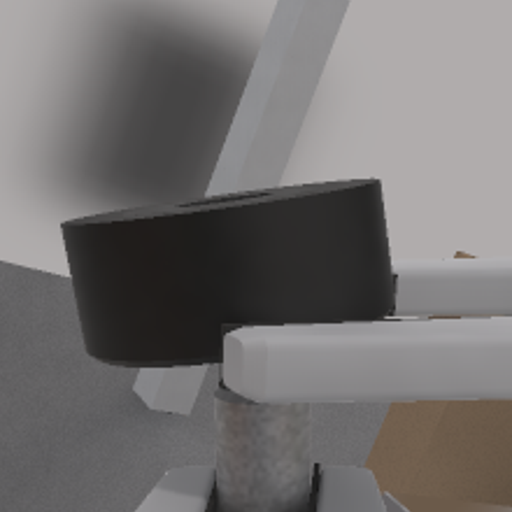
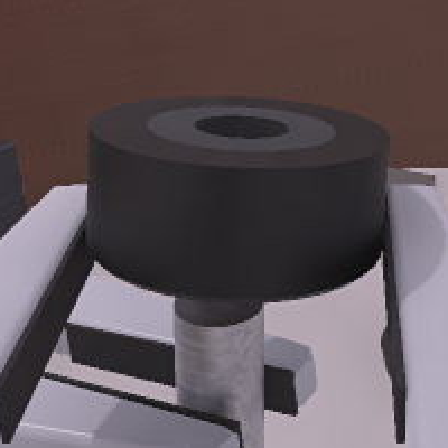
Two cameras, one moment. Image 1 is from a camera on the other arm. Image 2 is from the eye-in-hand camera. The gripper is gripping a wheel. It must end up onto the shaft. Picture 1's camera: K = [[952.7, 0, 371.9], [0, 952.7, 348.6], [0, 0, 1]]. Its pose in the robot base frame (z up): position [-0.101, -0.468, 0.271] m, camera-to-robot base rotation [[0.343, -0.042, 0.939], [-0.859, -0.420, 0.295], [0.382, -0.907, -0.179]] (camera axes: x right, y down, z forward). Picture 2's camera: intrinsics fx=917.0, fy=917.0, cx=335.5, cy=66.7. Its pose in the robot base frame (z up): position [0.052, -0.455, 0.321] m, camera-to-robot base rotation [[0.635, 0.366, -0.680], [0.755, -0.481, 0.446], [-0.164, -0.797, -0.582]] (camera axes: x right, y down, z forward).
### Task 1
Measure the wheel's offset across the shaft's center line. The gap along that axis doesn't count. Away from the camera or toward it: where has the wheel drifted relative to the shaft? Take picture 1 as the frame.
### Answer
Away from it
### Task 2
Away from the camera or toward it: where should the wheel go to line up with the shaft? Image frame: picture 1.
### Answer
Toward it
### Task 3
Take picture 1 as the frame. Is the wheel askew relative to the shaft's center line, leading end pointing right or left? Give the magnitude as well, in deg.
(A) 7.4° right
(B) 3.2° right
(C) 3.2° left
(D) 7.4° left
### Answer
A
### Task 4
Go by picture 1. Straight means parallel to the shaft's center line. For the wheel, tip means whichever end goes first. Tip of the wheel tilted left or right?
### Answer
Right
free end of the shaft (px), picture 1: (262, 392)
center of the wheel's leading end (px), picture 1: (244, 329)
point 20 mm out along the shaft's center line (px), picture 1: (257, 193)
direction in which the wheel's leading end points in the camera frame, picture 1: [0.13, 0.97, 0.21]
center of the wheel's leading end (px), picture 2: (235, 245)
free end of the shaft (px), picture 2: (218, 302)
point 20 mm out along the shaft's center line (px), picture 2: (215, 128)
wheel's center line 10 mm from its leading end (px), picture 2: (240, 155)
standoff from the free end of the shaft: 6.3 mm
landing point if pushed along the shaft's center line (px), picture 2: (236, 298)
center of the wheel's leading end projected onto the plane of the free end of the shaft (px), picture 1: (246, 389)
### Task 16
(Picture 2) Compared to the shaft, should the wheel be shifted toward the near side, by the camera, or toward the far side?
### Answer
Toward the near side, 0.8 mm.
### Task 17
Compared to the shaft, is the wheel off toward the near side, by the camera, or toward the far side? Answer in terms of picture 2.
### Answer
Toward the far side, 0.8 mm.
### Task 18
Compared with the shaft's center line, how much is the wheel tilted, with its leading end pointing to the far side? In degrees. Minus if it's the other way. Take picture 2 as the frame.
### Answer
-6.5
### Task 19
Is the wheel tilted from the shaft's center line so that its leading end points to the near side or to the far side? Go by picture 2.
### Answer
near side
